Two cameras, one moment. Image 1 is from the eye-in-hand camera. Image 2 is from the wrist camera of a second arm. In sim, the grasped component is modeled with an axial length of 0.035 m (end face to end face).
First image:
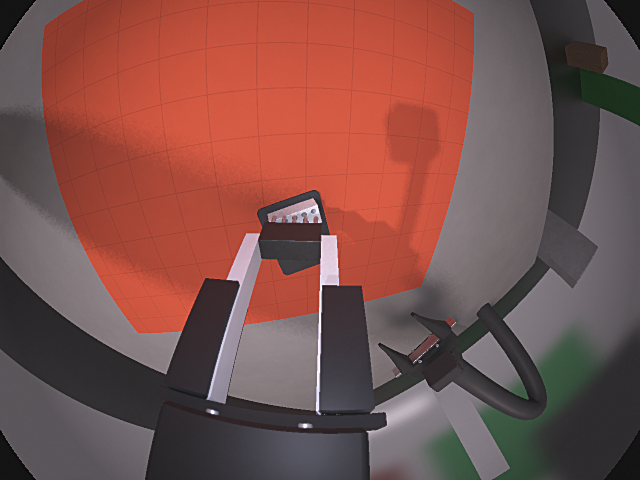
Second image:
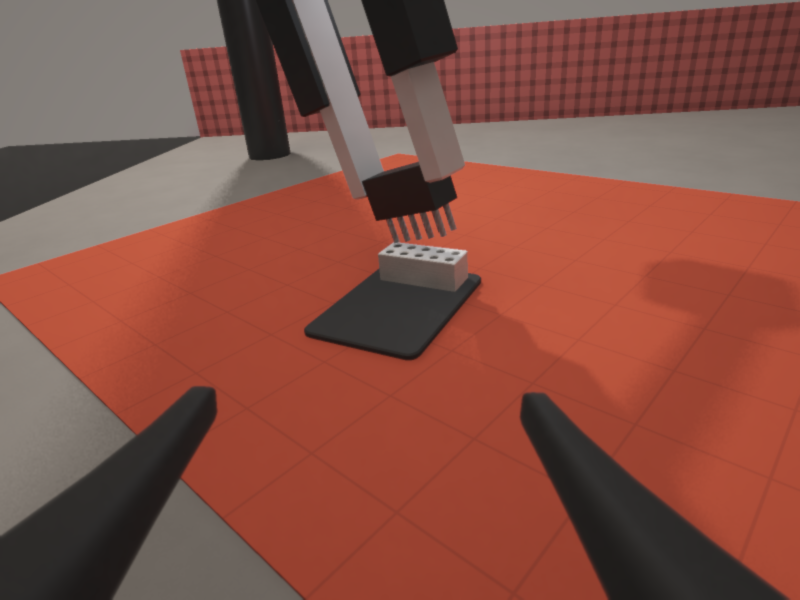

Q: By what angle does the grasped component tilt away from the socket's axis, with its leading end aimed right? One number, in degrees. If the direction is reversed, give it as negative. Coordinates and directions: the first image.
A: 17

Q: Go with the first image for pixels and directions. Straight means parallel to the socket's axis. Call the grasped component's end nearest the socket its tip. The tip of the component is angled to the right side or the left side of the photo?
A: It is angled to the right side.

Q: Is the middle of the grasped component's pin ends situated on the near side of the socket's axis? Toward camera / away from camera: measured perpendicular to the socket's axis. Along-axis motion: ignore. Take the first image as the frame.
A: Yes

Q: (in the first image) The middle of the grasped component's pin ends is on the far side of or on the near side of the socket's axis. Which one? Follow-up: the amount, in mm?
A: 4.7 mm to the near side

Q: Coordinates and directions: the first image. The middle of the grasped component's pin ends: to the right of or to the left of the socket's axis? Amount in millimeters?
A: 0.5 mm left

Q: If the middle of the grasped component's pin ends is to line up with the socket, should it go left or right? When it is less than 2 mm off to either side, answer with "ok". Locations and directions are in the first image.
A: ok

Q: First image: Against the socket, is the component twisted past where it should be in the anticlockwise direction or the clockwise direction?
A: clockwise

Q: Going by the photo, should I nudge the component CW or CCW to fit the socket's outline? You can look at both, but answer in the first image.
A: Nudge it 14° CCW.

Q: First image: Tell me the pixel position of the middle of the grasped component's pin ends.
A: [295, 221]

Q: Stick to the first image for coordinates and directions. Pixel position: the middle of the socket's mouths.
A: [296, 222]

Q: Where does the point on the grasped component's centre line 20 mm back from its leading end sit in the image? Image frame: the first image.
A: [292, 237]

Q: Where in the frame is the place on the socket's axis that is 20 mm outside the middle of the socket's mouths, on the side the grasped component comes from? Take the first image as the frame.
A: [301, 235]

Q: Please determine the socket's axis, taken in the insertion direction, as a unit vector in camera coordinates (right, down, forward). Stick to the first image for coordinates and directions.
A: [-0.27, -0.54, 0.80]

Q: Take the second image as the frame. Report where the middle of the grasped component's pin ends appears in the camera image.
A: [424, 236]

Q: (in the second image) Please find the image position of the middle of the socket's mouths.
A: [422, 252]

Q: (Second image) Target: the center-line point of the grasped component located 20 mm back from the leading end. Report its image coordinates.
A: [411, 197]

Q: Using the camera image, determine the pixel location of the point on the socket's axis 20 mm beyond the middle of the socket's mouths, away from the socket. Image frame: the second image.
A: [420, 213]

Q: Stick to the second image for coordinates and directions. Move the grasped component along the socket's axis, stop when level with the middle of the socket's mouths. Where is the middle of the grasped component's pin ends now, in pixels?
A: [425, 248]

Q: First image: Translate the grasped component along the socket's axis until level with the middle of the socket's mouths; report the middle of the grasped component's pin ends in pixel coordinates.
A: [293, 217]

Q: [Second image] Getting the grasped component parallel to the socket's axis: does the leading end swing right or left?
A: Left

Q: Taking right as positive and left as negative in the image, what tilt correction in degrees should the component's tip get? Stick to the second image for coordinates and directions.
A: -16°
